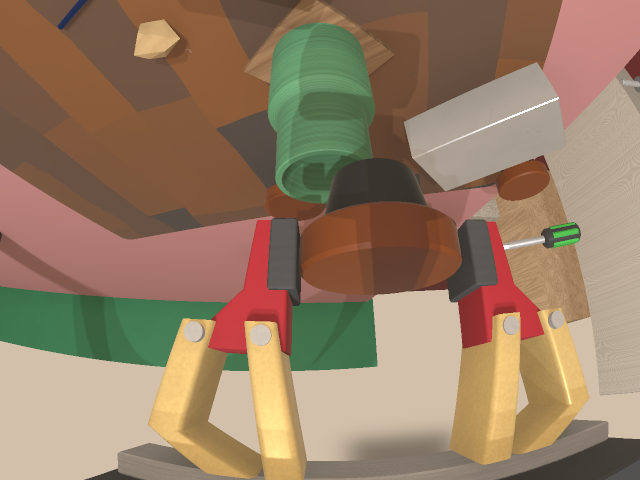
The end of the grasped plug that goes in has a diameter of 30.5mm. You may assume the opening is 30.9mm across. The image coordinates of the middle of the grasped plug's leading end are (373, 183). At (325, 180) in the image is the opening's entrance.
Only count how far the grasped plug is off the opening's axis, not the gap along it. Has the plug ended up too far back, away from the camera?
No
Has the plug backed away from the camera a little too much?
No
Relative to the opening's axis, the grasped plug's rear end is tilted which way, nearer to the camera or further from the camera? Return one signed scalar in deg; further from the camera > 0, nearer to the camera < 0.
-1.7
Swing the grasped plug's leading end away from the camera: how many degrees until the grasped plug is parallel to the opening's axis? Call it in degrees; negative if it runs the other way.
-1.7
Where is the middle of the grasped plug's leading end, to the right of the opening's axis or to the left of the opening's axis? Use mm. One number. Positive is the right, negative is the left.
15.4
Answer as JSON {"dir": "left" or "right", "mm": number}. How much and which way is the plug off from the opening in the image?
{"dir": "right", "mm": 15.4}
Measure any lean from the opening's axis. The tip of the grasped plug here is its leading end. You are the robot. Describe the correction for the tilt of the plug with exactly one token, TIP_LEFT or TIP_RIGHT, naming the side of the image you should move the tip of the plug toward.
TIP_LEFT
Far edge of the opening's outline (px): (329, 200)
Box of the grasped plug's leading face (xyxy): [331, 158, 415, 204]
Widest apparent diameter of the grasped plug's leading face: 84 px
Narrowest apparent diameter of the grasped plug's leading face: 46 px
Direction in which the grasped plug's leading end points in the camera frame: [0.00, -0.92, 0.40]
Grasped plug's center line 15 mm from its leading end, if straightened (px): (379, 229)
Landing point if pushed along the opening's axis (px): (369, 152)
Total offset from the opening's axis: 20.8 mm
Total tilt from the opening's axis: 2.7 degrees
